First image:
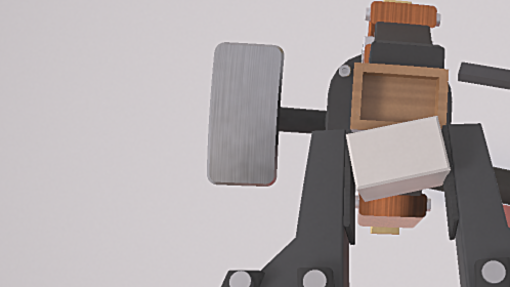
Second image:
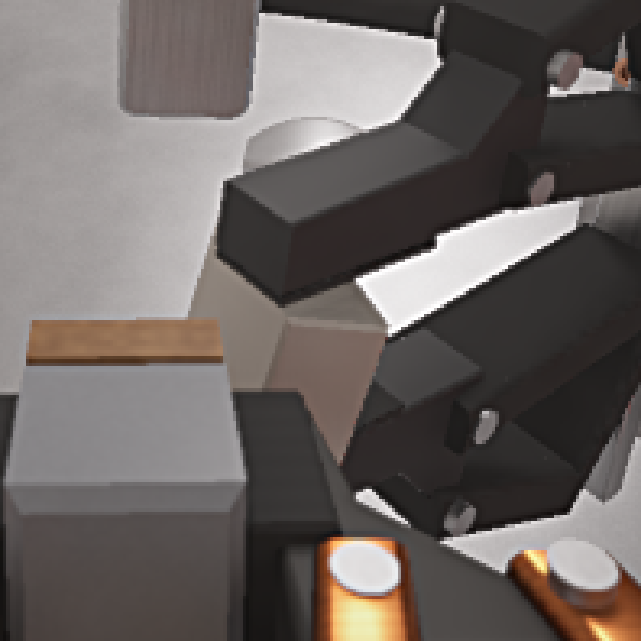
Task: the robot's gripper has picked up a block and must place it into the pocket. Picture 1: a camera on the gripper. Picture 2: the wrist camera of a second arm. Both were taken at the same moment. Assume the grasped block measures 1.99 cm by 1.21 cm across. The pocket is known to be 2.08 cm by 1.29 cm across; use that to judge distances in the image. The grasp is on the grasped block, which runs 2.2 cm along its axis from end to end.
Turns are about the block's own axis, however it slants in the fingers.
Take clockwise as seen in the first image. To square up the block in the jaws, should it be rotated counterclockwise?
No

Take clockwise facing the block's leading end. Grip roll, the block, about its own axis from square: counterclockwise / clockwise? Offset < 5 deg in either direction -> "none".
Clockwise

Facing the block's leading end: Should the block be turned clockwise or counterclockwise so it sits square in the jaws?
Counterclockwise
